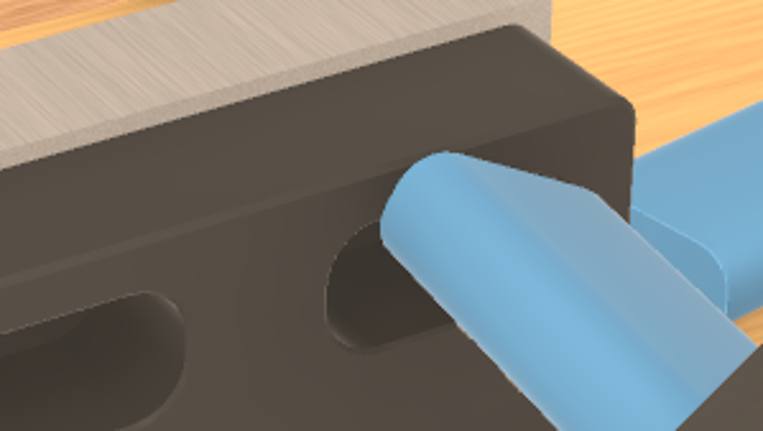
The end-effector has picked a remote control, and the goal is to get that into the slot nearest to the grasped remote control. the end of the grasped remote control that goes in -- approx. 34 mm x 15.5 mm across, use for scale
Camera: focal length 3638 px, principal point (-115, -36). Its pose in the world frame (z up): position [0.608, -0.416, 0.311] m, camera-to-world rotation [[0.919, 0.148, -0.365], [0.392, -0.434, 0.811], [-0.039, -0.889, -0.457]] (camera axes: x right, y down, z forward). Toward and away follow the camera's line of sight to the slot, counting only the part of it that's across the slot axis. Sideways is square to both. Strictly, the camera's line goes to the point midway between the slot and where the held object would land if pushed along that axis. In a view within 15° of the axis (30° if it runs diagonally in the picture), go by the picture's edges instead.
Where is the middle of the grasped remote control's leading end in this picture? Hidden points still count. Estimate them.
(493, 222)

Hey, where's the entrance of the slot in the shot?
(453, 262)

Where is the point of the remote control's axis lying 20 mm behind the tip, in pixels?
(574, 302)

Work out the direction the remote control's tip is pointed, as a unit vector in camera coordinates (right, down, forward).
[-0.36, -0.44, 0.82]

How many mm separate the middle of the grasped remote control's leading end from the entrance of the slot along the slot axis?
6 mm

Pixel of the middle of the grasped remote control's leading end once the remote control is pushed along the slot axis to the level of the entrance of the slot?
(467, 201)

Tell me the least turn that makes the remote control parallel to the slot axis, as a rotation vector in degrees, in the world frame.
[-1, -1, 5]

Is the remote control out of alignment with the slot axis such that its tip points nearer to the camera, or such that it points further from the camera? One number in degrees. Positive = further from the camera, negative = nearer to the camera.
2

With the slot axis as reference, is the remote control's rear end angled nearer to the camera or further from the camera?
Nearer

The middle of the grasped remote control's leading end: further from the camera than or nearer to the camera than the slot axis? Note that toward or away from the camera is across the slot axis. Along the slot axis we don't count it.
Nearer

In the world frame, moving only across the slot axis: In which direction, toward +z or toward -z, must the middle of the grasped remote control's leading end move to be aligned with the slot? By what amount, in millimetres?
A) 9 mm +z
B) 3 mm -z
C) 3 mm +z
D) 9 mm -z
D

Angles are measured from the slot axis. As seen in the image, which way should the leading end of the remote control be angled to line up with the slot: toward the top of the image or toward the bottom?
bottom

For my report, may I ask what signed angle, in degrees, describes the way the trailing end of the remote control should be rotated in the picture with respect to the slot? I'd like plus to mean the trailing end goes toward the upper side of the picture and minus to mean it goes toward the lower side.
+5°

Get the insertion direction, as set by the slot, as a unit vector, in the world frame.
[-0.76, 0.65, 0.00]

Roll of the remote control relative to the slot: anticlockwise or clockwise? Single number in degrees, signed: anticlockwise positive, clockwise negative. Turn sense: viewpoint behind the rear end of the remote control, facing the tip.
-28

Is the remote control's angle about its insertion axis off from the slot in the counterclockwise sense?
No.

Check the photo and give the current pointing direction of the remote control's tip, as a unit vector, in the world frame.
[-0.70, 0.72, 0.03]

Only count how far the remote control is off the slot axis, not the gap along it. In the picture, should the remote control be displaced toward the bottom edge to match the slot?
Yes

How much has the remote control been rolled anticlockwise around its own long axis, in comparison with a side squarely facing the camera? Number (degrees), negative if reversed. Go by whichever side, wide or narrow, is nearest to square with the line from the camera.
23
